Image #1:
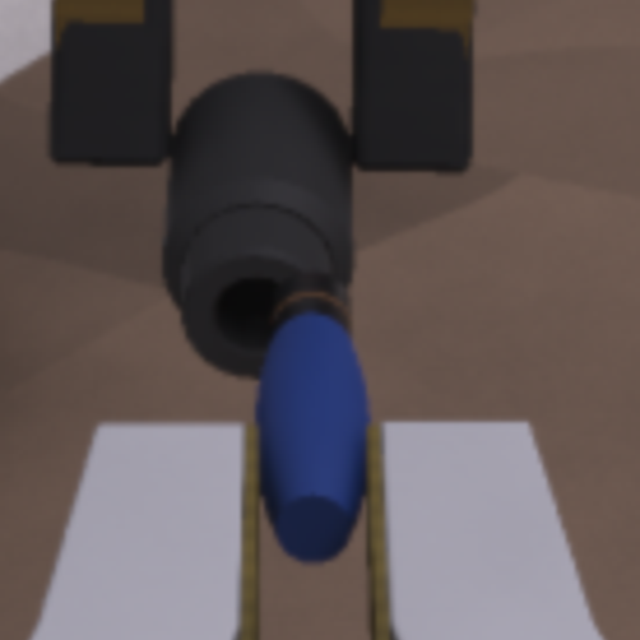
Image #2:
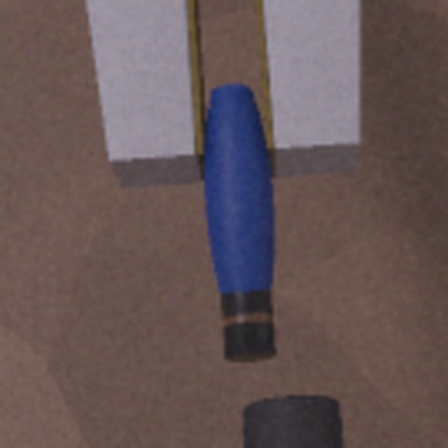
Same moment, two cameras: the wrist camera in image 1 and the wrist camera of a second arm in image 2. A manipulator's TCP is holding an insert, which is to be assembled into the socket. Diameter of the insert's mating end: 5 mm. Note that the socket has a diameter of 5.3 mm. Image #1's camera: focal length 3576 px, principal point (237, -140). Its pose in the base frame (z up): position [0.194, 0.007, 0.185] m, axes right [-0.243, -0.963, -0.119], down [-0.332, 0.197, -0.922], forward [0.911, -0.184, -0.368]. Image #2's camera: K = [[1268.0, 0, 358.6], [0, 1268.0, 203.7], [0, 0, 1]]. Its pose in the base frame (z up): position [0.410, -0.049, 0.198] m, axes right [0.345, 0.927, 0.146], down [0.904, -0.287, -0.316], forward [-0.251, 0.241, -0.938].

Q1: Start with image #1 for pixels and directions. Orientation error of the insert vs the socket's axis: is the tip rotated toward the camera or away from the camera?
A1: away
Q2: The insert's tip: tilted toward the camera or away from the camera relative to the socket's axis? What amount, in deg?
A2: away, 3°
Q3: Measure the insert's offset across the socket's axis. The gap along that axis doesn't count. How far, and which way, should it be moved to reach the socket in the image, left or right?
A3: 3.5 mm left
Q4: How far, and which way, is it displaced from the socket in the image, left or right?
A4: 3.5 mm right
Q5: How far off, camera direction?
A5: 3.3 mm too close to the camera.
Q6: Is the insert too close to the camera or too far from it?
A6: Too close
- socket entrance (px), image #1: (256, 316)
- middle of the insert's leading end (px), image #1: (311, 305)
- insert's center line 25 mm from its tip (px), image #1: (313, 506)
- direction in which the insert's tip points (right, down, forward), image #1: [0.01, -0.34, 0.94]
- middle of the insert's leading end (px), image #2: (250, 358)
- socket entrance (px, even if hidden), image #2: (290, 403)
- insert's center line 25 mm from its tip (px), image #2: (233, 114)
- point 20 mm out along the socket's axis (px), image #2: (276, 211)
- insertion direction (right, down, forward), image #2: [0.09, 0.94, -0.32]
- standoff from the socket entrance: 4.2 mm
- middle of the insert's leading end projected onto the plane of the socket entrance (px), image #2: (253, 401)
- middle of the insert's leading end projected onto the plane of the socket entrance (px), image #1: (311, 272)
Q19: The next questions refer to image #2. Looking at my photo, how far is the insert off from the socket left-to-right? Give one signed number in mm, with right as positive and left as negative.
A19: -3.6 mm
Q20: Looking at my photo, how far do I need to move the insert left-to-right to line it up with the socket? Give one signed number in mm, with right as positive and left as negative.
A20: +3.6 mm
